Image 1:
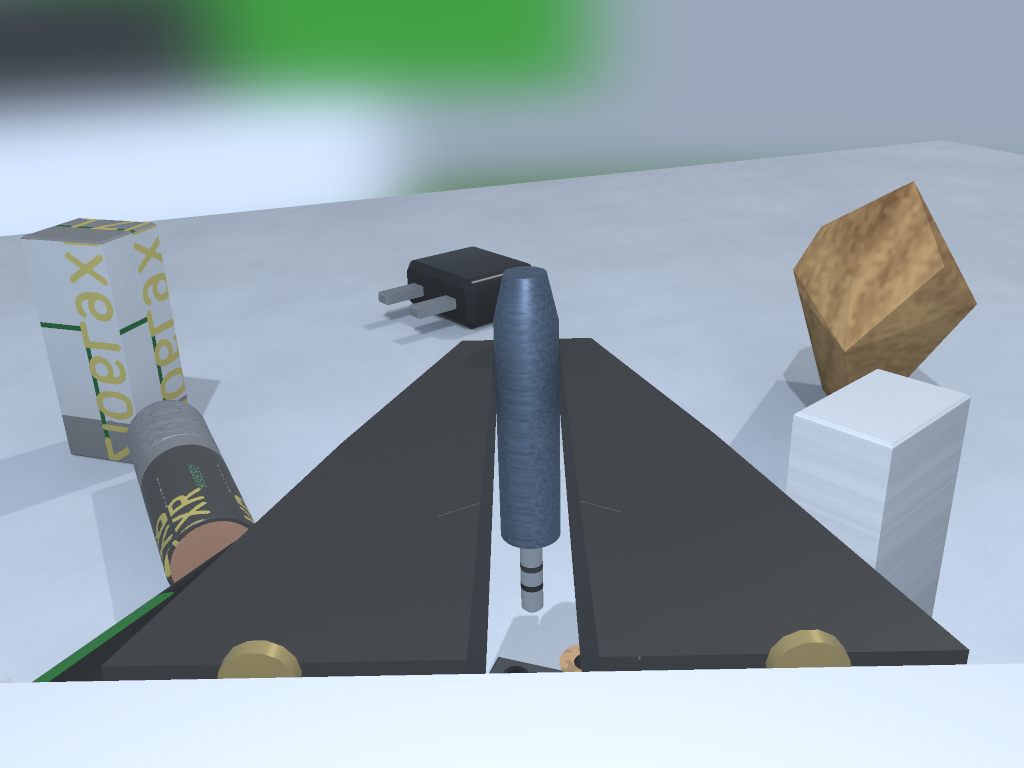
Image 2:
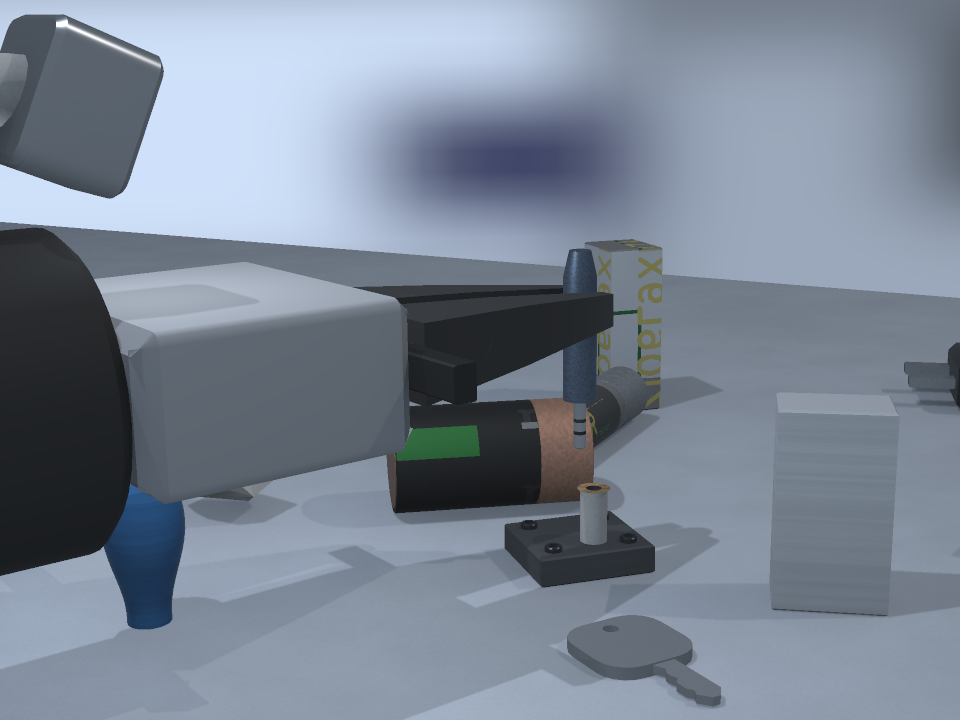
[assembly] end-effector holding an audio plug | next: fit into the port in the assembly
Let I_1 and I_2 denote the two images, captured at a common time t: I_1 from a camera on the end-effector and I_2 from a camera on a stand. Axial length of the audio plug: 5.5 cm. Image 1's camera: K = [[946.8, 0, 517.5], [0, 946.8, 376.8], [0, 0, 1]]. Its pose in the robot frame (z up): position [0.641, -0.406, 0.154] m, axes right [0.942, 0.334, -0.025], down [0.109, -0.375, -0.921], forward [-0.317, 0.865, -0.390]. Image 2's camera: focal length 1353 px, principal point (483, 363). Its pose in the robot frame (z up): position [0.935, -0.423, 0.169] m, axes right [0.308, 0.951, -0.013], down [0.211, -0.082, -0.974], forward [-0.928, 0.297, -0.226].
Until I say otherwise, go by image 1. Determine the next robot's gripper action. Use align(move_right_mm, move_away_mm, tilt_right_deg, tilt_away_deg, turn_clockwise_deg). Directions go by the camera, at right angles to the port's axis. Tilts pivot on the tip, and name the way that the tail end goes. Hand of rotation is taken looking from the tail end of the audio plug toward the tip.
align(8.7, -2.1, 0, 0, 0)

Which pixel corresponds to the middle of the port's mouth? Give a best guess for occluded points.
(587, 662)

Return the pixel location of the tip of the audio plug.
(532, 607)

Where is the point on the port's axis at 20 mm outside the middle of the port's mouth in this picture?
(587, 556)

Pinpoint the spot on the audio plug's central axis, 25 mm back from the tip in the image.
(529, 468)

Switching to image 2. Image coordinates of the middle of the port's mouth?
(593, 488)

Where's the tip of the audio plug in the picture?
(579, 448)

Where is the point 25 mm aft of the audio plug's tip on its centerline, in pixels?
(579, 360)

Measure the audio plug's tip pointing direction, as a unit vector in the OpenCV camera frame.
[0.01, 0.97, 0.23]

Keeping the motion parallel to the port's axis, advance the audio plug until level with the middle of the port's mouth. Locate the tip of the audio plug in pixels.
(579, 478)

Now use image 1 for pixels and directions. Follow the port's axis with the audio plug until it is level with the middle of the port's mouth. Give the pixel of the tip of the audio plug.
(533, 653)
